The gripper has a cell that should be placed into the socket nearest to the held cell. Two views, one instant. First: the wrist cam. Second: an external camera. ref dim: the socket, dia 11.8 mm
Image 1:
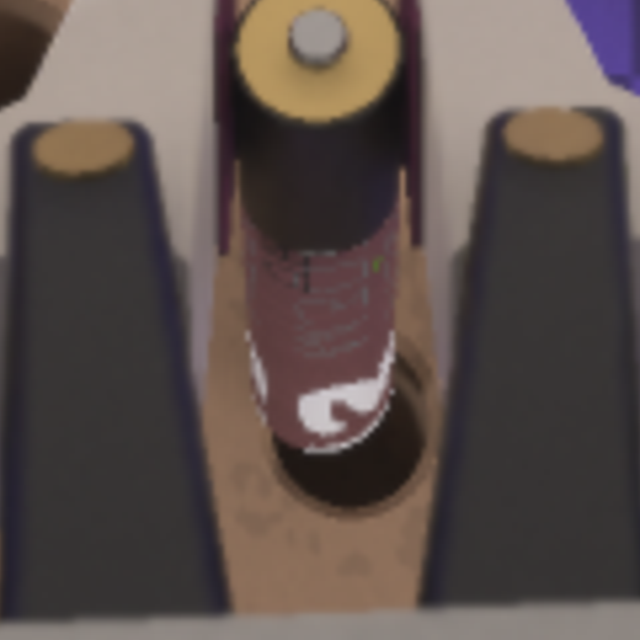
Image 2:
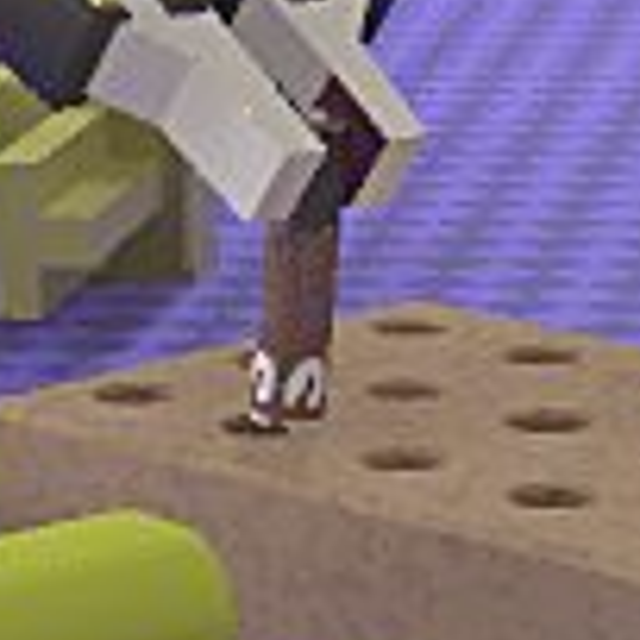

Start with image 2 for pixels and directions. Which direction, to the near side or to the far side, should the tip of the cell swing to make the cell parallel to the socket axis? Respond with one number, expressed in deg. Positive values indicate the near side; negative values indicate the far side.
+2
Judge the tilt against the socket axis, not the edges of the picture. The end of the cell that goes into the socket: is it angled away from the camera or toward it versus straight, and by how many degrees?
Away from the camera, 2°
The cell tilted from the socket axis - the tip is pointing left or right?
left
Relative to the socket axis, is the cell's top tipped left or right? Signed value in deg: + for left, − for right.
-6
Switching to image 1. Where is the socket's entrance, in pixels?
[350, 414]
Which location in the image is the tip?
[322, 378]
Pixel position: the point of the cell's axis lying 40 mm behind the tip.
[318, 82]
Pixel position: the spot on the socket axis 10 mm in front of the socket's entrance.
[358, 367]
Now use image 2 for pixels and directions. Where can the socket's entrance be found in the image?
[265, 424]
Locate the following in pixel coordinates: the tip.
[287, 420]
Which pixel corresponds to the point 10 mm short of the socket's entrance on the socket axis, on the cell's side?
[264, 356]
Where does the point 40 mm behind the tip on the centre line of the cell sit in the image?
[310, 147]
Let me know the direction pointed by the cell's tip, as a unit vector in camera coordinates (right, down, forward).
[-0.05, 0.95, 0.31]
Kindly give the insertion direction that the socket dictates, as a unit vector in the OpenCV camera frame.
[0.05, 0.97, 0.26]
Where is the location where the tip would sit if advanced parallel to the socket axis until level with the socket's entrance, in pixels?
[287, 424]
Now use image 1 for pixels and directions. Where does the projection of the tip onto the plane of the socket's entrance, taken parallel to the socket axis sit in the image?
[321, 381]
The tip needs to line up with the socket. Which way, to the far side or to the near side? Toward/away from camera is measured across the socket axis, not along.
near side
